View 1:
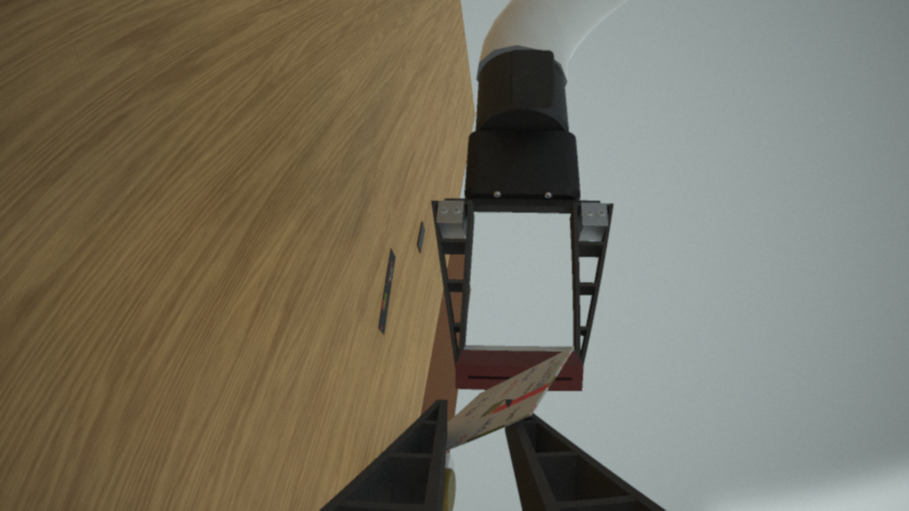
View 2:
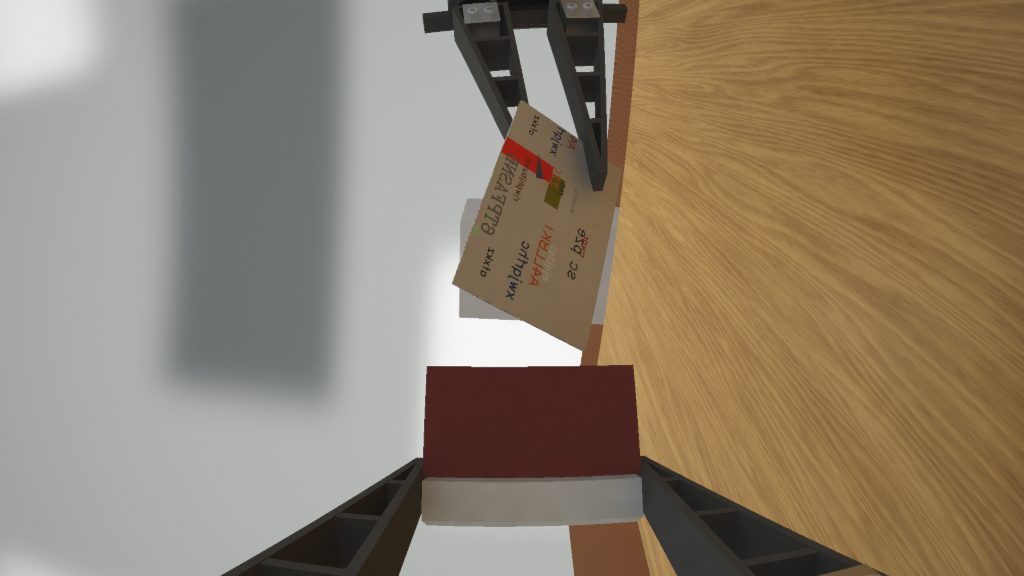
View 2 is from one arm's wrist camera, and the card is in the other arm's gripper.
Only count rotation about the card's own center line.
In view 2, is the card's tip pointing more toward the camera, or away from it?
toward
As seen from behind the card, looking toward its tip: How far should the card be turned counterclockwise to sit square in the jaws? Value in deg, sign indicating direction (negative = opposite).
-32
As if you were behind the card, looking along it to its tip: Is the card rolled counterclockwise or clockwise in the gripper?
counterclockwise
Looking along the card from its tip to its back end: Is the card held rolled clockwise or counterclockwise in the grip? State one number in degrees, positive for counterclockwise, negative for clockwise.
-32
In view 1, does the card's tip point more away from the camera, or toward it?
away
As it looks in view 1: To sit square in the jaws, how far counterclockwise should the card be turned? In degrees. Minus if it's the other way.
-32
